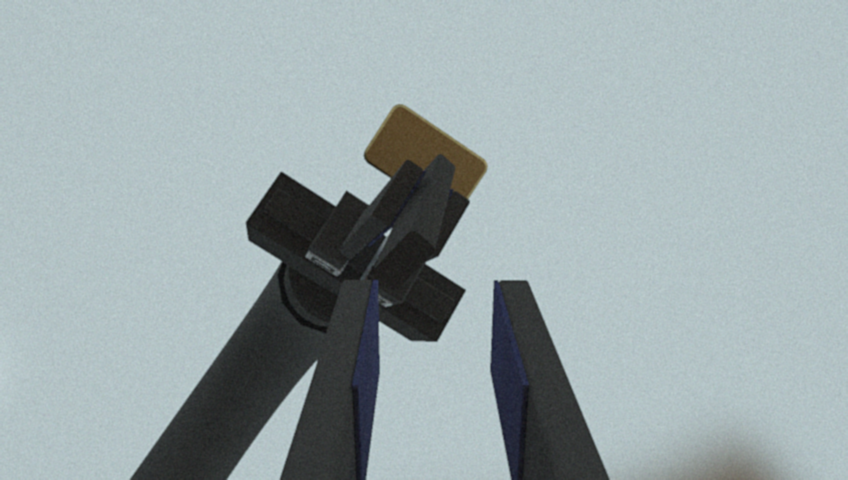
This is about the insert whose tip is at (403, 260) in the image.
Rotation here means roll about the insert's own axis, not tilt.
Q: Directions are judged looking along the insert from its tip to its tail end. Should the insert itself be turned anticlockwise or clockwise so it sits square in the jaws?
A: anticlockwise
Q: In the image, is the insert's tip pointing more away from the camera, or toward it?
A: toward
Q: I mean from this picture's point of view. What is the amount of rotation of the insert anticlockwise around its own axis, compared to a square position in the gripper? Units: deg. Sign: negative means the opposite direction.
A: -7
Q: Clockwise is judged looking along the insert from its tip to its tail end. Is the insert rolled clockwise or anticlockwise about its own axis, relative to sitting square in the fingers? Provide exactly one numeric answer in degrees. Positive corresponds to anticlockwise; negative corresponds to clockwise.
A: -7
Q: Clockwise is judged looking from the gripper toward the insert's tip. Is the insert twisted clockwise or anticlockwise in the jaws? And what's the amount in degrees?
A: 7 degrees anticlockwise
